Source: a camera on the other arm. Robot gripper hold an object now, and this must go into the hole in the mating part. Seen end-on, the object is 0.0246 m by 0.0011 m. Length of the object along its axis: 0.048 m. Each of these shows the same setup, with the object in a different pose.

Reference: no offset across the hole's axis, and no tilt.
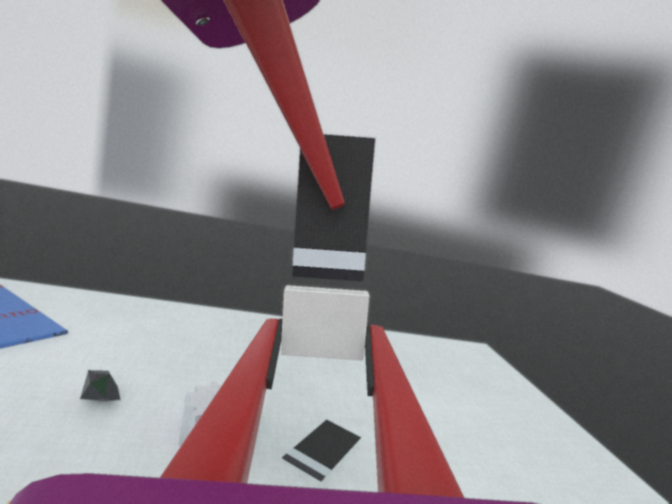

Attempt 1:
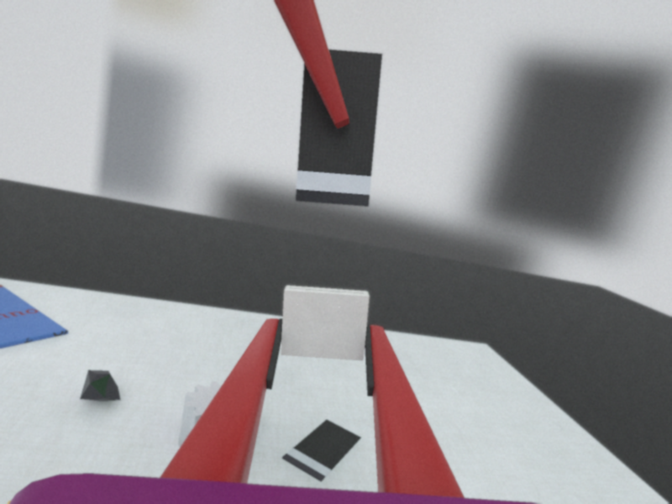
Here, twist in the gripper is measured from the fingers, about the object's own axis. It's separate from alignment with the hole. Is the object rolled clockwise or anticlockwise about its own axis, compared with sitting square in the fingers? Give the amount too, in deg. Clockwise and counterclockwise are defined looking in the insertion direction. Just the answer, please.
3 degrees anticlockwise

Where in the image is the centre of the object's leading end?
(332, 203)

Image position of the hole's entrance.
(326, 290)

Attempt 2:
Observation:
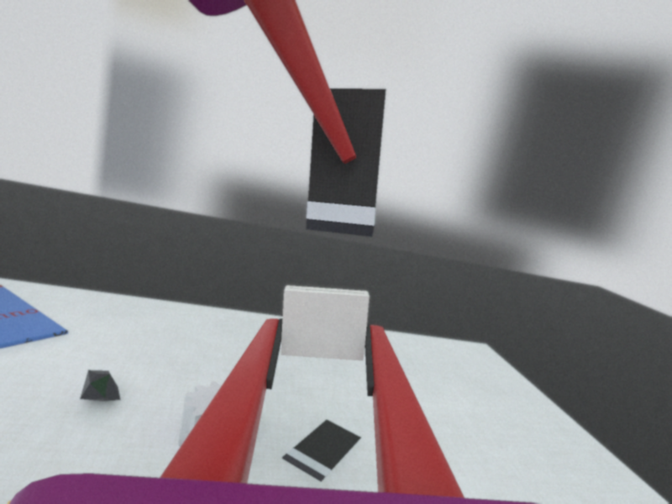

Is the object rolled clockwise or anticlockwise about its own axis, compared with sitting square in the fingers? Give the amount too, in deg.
19 degrees clockwise

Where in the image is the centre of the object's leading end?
(338, 233)

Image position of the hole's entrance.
(326, 290)

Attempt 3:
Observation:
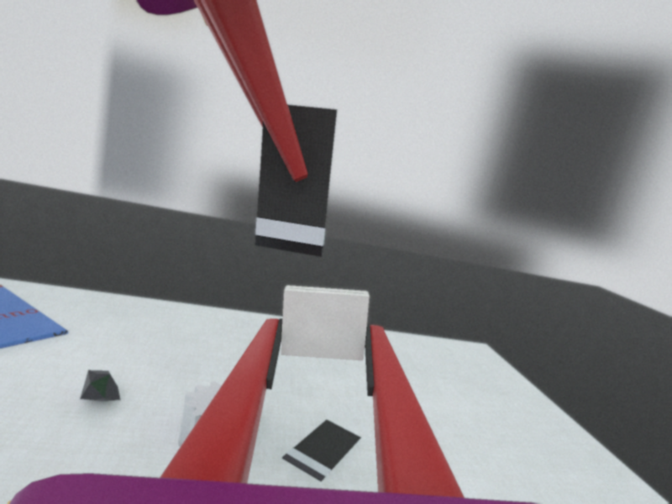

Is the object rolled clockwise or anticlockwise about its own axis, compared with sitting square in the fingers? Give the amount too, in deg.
25 degrees clockwise

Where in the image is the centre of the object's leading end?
(288, 250)

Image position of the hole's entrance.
(326, 290)

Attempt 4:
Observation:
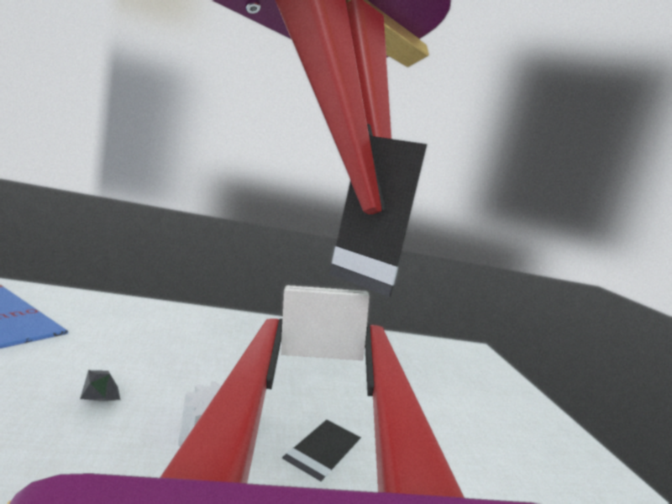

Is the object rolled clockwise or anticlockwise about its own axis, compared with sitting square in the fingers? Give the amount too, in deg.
0 degrees

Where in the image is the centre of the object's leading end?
(358, 284)

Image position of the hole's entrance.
(326, 290)
